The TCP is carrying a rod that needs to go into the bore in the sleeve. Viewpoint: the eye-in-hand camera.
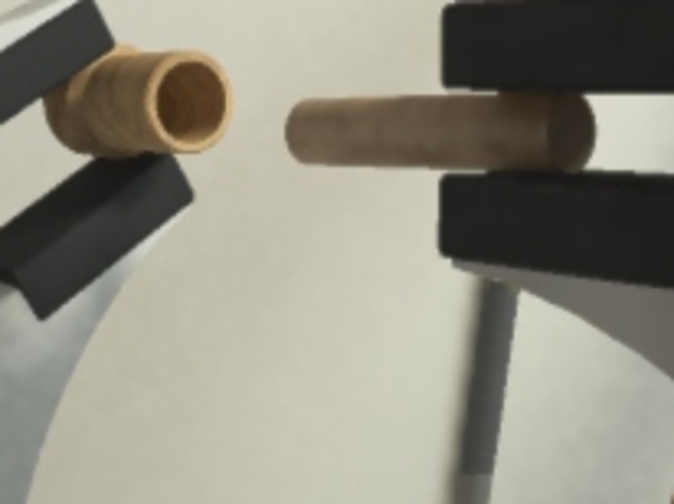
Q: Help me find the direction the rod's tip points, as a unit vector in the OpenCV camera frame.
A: [-0.76, 0.03, 0.65]
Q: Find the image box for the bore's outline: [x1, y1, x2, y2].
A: [155, 61, 226, 143]
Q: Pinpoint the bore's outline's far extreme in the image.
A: [226, 103]
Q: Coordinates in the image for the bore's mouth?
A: [191, 102]
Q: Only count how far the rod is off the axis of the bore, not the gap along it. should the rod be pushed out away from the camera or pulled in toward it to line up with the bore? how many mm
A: pulled in toward the camera, 5.9 mm
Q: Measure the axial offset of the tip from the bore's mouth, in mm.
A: 17.1
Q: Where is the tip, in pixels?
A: [310, 132]
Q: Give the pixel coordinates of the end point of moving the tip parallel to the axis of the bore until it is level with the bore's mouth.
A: [230, 128]
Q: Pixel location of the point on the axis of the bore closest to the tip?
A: [268, 103]
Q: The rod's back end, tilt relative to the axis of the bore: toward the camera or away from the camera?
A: away
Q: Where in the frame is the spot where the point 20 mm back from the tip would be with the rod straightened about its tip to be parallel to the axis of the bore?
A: [427, 137]
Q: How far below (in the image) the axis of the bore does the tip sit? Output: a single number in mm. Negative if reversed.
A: +3.1
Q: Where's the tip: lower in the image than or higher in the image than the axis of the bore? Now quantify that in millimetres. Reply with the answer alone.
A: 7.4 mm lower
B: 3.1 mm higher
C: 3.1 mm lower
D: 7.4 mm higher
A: C
